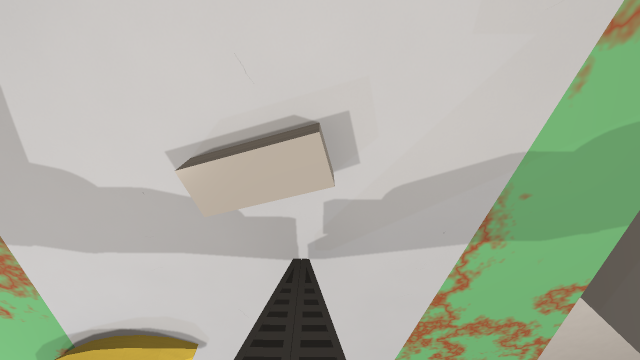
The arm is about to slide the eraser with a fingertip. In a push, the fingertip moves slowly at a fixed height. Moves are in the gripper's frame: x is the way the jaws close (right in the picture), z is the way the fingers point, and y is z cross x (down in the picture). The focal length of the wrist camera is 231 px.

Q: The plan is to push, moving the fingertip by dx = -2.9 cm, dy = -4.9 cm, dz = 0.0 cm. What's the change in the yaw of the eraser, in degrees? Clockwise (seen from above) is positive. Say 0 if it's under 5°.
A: 26
